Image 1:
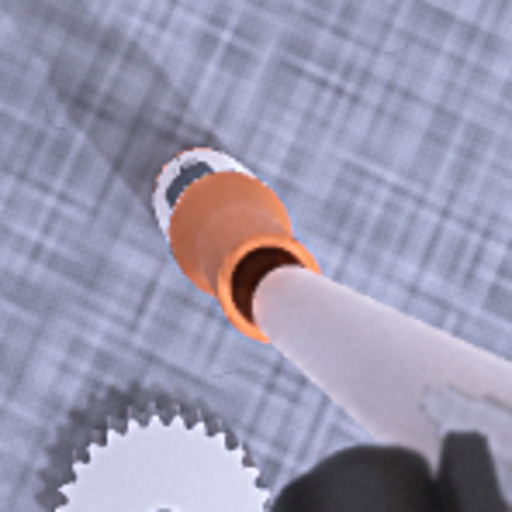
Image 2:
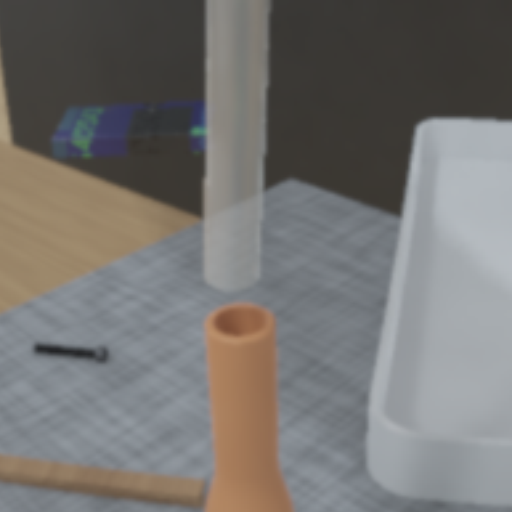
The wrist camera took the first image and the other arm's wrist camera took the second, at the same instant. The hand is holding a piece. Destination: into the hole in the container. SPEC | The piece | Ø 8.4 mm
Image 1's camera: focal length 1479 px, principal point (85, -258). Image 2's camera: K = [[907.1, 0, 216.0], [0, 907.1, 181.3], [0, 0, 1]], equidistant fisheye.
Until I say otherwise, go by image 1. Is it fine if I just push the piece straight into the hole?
Not yet. Tilt the piece's rear end 4.4 deg toward the bottom of the picture, pivoting on its tip. Shift the piece 1 mm left and 1 mm toward the top of the picture. Then slide it straight in.
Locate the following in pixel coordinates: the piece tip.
(292, 307)
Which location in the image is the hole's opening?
(270, 287)
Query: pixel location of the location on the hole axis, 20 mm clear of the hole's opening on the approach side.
(295, 320)
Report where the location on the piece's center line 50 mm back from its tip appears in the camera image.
(388, 371)
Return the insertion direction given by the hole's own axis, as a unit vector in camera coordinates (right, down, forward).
[0.00, 0.20, 0.98]
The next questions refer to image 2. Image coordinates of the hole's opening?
(240, 321)
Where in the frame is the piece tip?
(231, 276)
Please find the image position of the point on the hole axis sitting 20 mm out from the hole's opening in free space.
(234, 212)
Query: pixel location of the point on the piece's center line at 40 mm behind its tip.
(237, 32)
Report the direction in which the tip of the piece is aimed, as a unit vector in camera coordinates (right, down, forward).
[-0.01, 0.90, 0.44]
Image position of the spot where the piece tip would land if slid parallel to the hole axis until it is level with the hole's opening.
(234, 324)
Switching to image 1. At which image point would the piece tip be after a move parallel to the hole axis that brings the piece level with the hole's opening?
(281, 293)
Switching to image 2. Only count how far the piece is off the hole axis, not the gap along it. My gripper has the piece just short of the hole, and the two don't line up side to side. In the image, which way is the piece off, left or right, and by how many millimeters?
Left, 1 mm
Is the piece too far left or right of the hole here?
left
